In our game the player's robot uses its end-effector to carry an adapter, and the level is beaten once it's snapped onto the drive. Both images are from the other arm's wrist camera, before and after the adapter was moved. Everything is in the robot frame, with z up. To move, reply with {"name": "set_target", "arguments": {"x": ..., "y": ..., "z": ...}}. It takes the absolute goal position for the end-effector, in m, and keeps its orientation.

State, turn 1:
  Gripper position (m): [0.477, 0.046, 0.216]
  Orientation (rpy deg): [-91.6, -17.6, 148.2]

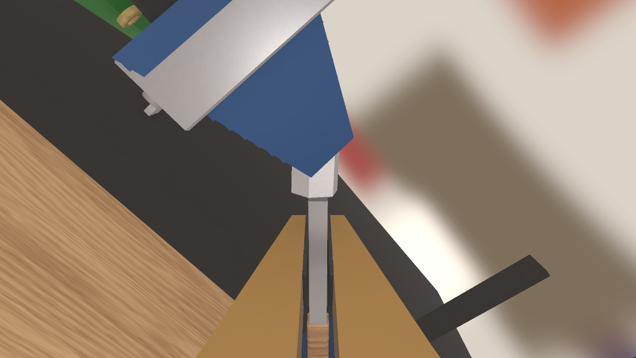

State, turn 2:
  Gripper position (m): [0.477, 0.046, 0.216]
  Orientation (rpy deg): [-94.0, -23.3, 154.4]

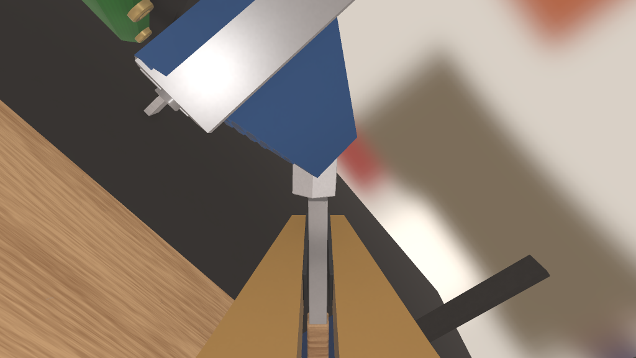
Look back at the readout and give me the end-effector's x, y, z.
[0.477, 0.046, 0.216]
